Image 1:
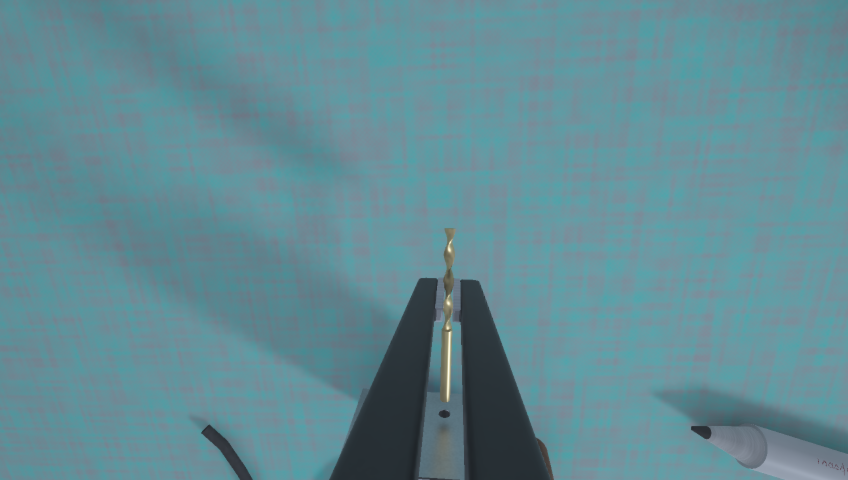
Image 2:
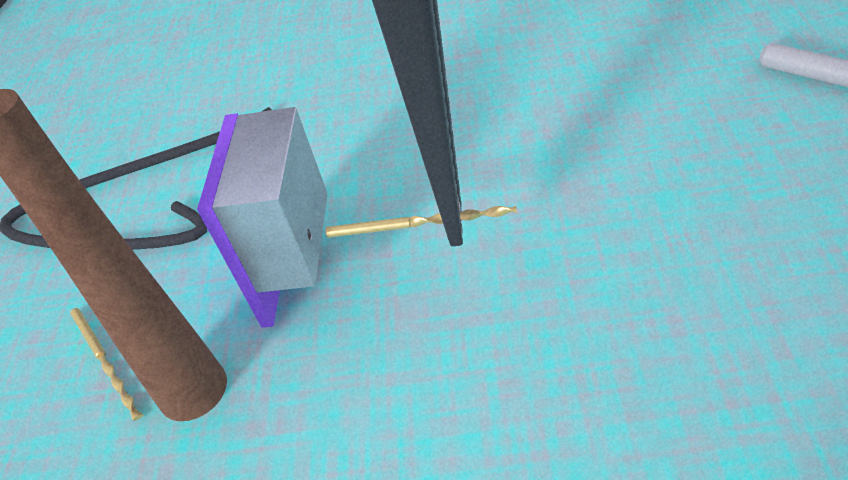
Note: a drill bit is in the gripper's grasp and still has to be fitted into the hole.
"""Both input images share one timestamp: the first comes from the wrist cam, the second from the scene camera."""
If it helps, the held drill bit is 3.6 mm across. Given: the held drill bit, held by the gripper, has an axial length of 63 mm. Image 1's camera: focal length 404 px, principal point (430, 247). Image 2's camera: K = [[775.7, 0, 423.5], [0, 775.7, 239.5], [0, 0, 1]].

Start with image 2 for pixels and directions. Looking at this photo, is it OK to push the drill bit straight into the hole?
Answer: Yes. It's lined up and straight, so slide it straight in.

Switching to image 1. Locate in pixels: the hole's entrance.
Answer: (444, 413)

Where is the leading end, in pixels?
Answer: (444, 399)

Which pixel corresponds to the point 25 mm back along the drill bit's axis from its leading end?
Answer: (446, 337)

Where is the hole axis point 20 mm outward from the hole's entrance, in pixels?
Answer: (446, 365)

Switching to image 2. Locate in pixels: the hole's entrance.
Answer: (309, 234)

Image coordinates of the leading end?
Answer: (326, 232)

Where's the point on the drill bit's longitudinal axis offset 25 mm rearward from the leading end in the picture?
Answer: (400, 223)

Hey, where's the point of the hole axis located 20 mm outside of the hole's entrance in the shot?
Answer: (368, 227)

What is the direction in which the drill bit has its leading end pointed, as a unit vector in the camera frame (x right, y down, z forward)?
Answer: [-0.99, 0.12, 0.13]

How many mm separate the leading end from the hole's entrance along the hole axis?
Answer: 5.9 mm

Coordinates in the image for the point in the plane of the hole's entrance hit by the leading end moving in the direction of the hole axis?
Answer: (309, 234)

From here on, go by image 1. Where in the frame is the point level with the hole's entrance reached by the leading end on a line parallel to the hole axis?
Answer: (444, 413)
